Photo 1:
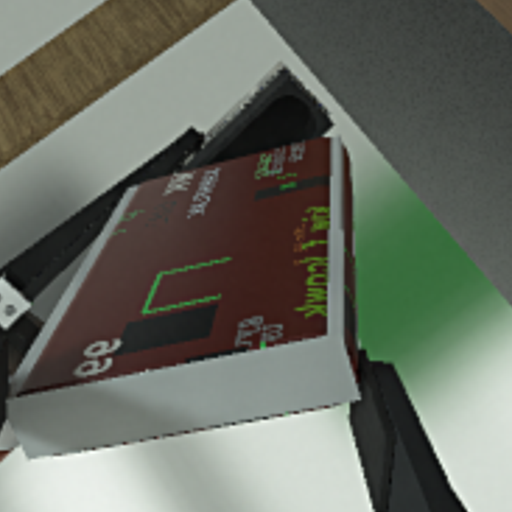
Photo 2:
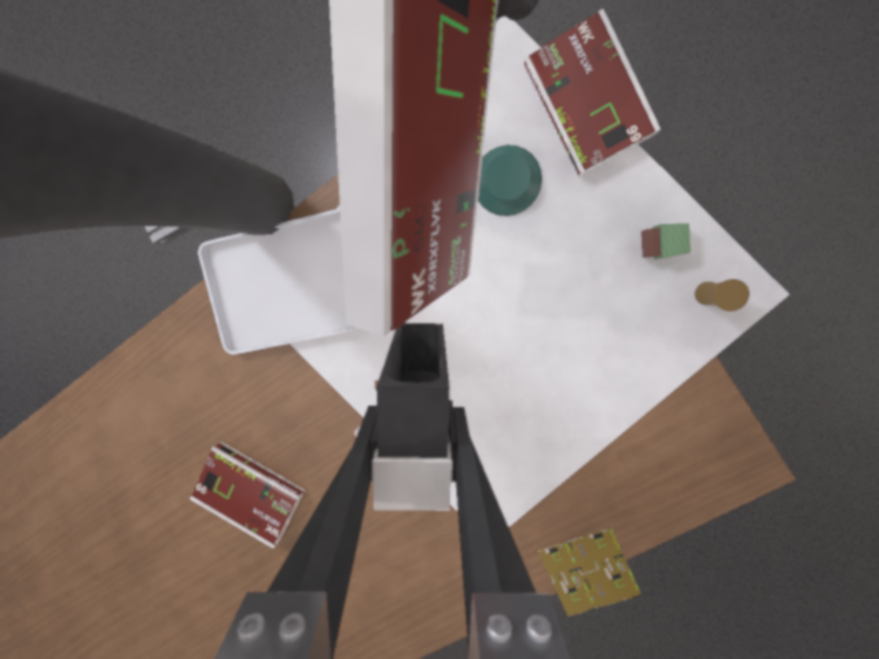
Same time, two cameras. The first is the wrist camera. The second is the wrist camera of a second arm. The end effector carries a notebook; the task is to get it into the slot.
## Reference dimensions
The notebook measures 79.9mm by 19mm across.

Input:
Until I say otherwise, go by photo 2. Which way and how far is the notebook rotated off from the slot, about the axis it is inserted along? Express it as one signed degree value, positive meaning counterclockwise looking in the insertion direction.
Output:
-27°

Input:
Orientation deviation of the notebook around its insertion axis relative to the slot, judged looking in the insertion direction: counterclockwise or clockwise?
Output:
clockwise

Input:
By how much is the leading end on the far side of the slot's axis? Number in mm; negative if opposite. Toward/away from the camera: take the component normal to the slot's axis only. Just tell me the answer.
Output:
4.9

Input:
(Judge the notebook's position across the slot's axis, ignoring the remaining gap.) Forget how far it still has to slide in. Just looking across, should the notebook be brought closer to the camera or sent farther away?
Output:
closer

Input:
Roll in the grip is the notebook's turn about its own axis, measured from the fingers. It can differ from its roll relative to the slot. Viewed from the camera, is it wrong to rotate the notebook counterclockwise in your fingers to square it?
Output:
Yes

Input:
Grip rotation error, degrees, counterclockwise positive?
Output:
+20°

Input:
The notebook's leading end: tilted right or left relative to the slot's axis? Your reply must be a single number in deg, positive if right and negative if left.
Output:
-2

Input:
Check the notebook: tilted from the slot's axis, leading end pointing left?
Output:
Yes

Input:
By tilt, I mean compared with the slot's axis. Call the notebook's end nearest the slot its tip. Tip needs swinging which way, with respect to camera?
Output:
Toward the camera.
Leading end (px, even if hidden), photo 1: (240, 183)
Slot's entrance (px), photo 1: (230, 178)
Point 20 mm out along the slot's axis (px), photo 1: (230, 191)
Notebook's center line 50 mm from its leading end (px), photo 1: (221, 247)
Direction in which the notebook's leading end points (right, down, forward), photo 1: [0.10, -0.38, 0.92]
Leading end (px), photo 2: (418, 295)
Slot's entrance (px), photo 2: (417, 346)
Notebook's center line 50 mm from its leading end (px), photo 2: (423, 176)
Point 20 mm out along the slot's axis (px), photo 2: (418, 303)
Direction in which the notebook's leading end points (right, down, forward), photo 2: [-0.06, 0.88, 0.46]
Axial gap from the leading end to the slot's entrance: 22.4 mm
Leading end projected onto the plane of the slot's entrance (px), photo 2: (417, 343)
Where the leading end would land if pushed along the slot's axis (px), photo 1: (239, 170)

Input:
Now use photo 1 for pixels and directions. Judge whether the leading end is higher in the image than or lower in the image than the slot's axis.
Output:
Higher

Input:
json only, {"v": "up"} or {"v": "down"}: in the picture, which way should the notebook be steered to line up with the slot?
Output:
{"v": "down"}
